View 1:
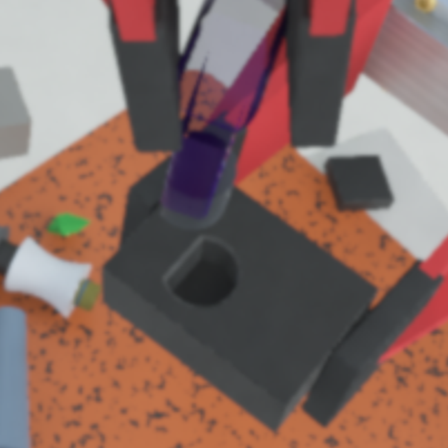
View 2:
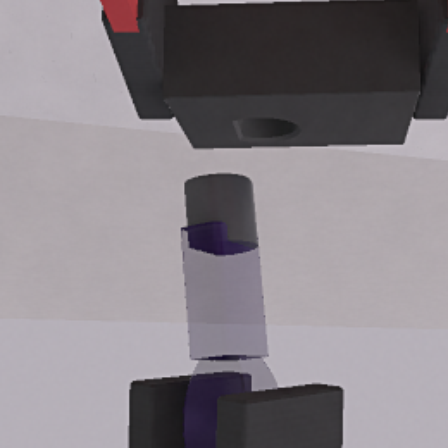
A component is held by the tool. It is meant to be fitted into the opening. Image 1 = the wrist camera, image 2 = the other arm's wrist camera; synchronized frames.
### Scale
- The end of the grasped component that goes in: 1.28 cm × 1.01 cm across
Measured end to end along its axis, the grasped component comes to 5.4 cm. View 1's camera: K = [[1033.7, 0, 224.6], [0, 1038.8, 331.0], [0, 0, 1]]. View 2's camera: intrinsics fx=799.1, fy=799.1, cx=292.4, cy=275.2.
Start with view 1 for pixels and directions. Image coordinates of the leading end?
(189, 198)
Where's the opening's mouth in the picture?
(202, 270)
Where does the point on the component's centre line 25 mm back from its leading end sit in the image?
(212, 120)
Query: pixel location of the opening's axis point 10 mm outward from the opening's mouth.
(205, 245)
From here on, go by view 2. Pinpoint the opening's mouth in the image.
(261, 130)
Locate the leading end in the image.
(216, 183)
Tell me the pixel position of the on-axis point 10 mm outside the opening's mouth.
(261, 183)
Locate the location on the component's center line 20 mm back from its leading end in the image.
(225, 294)
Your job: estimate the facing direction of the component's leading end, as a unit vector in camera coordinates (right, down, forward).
[-0.09, -0.98, 0.16]
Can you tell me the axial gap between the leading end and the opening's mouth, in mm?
11
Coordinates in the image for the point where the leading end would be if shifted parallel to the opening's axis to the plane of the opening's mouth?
(217, 123)
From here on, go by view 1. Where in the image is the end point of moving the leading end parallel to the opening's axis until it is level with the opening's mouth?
(186, 228)
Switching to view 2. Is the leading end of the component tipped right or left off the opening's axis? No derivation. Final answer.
Left
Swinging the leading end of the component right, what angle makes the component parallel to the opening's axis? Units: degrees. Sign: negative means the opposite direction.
5
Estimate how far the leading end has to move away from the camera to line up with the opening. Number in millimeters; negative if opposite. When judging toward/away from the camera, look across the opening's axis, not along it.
4
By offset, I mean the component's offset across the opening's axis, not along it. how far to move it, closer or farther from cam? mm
farther, 4 mm
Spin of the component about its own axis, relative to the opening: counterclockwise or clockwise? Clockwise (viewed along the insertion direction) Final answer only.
Counterclockwise
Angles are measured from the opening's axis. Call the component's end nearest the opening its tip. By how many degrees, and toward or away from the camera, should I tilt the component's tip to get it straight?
2 degrees, toward the camera.
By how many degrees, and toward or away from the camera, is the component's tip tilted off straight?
2 degrees, away from the camera.
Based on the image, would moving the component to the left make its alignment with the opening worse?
Yes
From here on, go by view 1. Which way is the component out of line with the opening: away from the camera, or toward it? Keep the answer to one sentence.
It is out of line away from the camera.
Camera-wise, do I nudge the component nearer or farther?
nearer
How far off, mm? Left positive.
4 mm
